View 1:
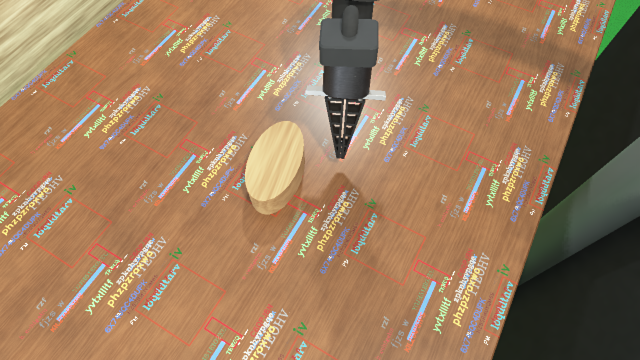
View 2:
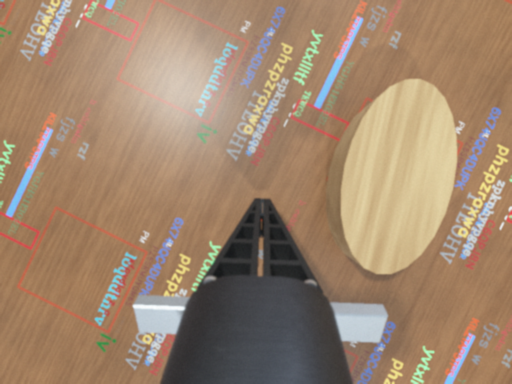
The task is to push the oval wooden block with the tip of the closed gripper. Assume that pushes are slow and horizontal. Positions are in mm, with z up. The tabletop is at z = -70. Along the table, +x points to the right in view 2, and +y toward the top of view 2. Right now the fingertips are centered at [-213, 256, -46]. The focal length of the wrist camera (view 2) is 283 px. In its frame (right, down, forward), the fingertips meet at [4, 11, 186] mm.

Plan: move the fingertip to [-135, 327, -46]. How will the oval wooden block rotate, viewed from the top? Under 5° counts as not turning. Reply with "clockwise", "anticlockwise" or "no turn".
clockwise

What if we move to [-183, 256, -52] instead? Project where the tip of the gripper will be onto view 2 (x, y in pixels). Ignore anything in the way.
[306, 208]
